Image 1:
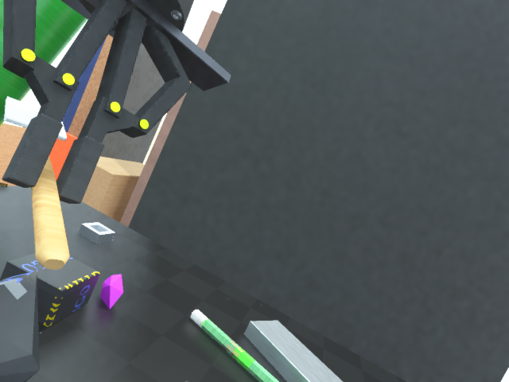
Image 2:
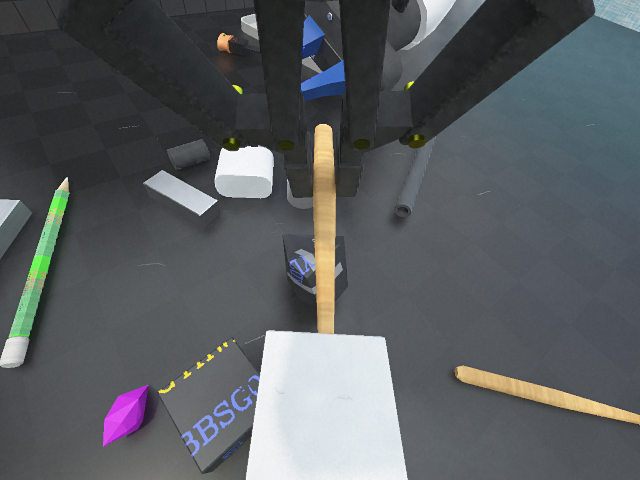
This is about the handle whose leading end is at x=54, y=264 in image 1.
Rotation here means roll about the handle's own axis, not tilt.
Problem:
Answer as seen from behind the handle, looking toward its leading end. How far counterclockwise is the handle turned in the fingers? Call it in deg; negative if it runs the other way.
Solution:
-7.5
